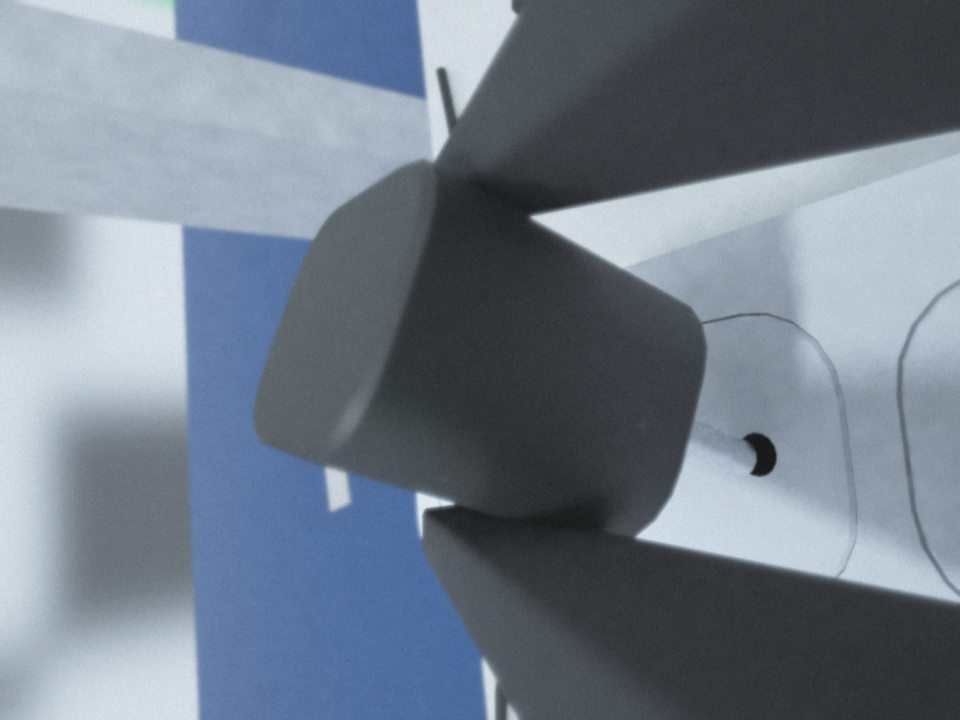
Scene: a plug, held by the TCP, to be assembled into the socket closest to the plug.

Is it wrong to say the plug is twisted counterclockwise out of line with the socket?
Yes

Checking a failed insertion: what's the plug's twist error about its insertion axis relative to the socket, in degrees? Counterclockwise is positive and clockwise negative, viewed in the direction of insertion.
-7°

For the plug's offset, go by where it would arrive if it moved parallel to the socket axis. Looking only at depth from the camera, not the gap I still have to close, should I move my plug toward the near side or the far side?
Toward the near side.

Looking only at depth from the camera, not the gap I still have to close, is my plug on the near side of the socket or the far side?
It's on the far side.

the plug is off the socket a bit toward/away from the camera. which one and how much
away, 0.7 mm

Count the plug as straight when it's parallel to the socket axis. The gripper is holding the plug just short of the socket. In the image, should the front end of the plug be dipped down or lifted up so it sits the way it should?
up
